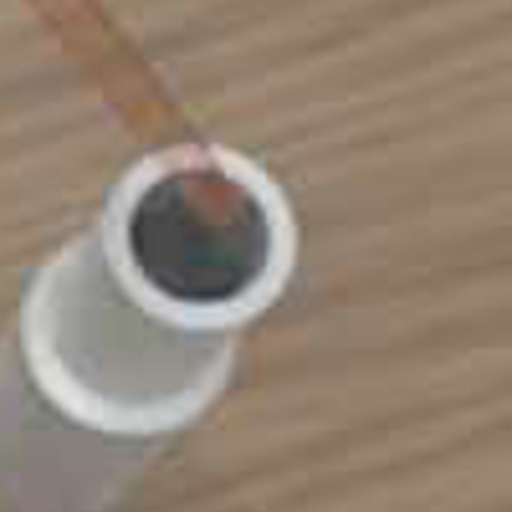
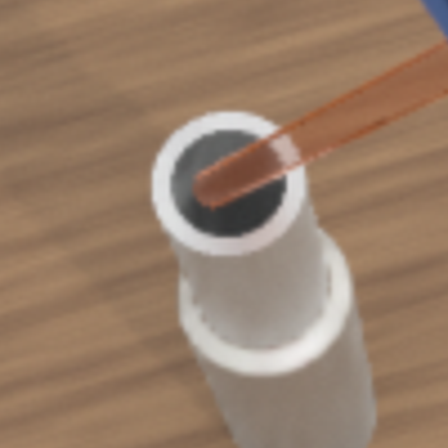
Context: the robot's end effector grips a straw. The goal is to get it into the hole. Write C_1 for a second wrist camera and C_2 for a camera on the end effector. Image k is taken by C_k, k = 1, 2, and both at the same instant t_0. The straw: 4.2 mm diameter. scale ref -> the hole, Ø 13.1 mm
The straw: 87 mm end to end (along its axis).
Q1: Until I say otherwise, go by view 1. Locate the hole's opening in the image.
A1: (199, 236)
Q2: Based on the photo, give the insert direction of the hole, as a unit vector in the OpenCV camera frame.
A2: [0.00, 0.21, 0.98]
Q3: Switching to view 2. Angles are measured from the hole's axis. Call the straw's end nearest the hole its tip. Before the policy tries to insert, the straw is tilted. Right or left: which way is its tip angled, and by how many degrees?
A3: Left, 25 degrees
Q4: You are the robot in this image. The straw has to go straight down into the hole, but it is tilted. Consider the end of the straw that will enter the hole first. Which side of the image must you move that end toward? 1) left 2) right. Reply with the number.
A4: 2
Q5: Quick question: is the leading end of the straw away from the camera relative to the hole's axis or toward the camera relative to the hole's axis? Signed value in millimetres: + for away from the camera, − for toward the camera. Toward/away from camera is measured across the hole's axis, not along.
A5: -1.3
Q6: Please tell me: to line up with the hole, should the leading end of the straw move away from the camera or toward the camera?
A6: away
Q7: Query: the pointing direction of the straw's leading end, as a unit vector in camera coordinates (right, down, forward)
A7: [-0.50, 0.02, 0.87]
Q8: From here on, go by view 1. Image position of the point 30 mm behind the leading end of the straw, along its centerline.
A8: (102, 51)
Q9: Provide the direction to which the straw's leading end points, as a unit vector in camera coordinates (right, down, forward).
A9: [0.50, 0.34, 0.80]
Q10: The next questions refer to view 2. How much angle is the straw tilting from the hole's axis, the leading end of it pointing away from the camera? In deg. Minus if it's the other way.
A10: 21
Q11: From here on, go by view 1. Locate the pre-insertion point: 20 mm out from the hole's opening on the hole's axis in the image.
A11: (251, 167)
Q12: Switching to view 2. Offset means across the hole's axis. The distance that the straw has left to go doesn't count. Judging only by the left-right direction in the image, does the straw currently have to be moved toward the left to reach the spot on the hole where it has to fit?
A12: No
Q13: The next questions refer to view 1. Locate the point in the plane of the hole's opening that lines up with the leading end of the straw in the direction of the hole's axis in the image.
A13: (214, 215)
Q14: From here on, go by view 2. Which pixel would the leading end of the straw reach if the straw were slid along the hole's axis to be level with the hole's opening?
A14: (214, 199)
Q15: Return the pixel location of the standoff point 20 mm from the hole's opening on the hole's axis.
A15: (202, 103)
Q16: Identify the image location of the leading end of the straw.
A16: (211, 188)
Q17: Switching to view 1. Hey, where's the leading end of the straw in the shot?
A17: (222, 206)
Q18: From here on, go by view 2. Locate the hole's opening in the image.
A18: (228, 183)
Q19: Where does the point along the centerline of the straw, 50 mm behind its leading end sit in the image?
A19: (422, 80)
